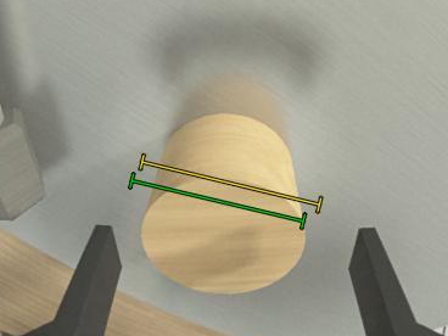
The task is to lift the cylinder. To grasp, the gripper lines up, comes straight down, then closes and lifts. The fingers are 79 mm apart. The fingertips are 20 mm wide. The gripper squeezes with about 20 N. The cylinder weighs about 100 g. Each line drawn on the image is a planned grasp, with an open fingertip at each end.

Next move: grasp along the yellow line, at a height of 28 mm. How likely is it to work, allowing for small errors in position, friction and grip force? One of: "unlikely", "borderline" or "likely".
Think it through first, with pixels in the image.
Open fingertips: (142, 162) and (319, 204)
Way in: clear.
The fingers overlap it by 22 mm from their tips.
Width at the pads: 64 mm
Once gripped, the pads press on it about 5° from head-on.
Weight: about 100 g
Center of mass: (224, 204), 14 mm horizontally from the middle of where it's gripped
The pads can hold that.
Answer: likely
